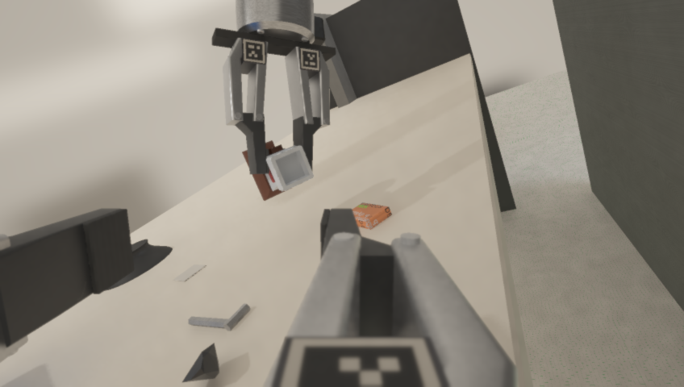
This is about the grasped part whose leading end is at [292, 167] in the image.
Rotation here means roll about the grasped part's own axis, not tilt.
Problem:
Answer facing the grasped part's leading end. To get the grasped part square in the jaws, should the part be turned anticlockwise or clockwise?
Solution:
Clockwise
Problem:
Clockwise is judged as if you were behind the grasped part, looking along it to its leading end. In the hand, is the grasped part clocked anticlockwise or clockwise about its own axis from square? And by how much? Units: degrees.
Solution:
22° clockwise
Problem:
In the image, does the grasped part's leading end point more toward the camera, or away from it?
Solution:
Toward
